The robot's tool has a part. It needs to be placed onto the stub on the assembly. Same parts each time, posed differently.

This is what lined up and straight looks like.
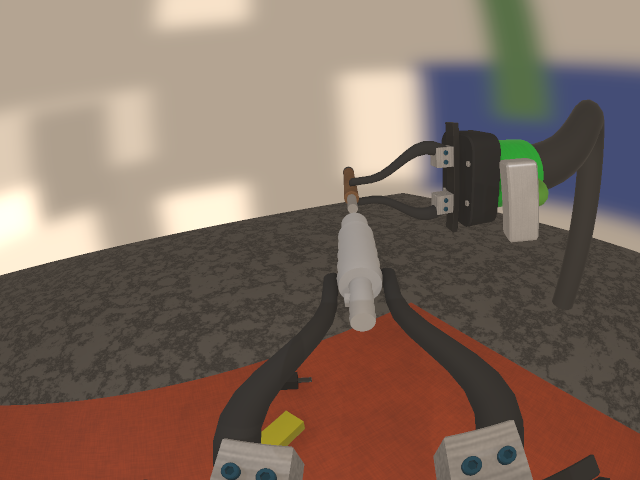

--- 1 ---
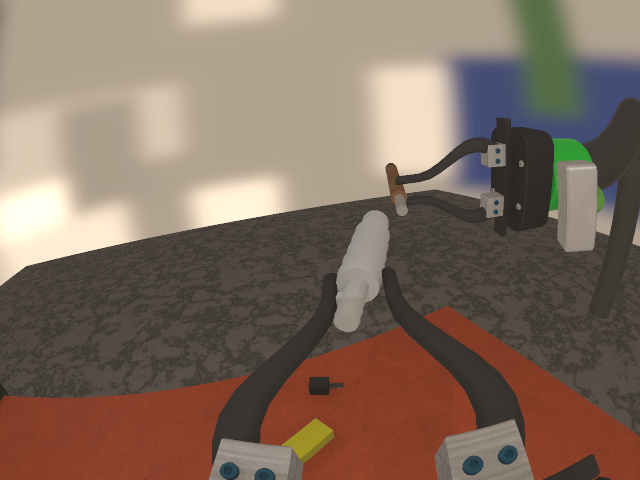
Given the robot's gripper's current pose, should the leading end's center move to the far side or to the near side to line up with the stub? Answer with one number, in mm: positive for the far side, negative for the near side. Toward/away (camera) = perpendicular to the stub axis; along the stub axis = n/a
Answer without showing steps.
-0.8
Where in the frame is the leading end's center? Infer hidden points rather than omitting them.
(375, 222)
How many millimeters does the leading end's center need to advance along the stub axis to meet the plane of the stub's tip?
10.9 mm

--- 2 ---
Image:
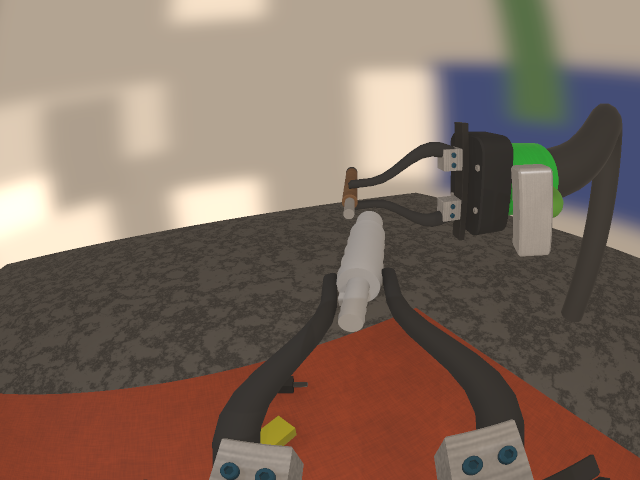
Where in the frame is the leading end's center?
(369, 223)
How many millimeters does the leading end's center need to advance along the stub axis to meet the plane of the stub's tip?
12.9 mm

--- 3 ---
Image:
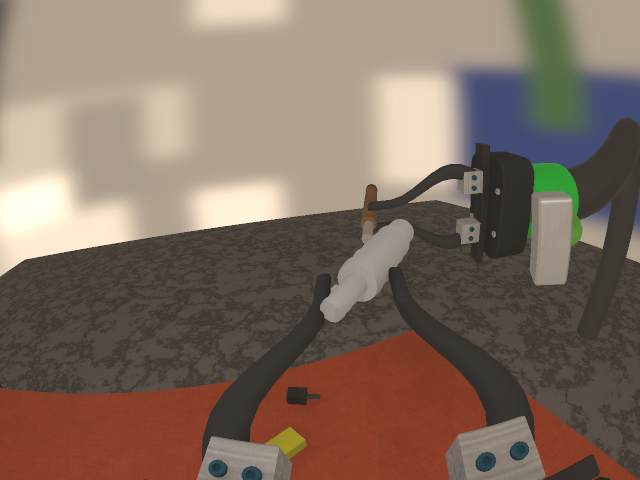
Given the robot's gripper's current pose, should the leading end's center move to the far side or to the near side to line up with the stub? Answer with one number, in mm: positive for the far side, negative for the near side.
9.0
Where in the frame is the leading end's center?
(401, 231)
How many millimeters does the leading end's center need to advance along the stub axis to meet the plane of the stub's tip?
9.7 mm

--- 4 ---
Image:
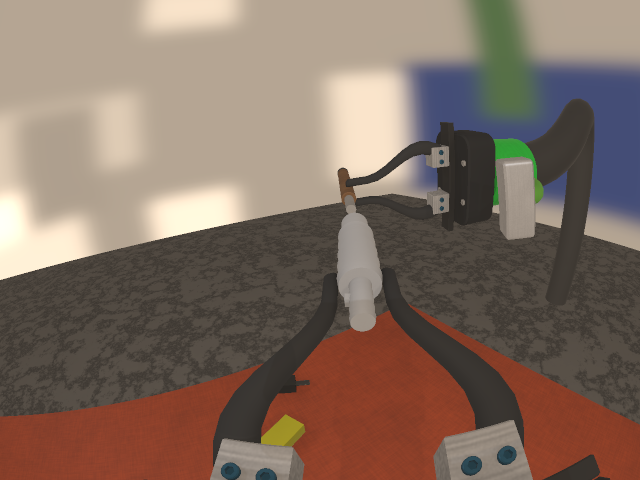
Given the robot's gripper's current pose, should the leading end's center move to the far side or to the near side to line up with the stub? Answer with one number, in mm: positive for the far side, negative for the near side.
0.0
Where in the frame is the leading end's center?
(354, 224)
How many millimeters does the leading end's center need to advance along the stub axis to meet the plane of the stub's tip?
26.1 mm
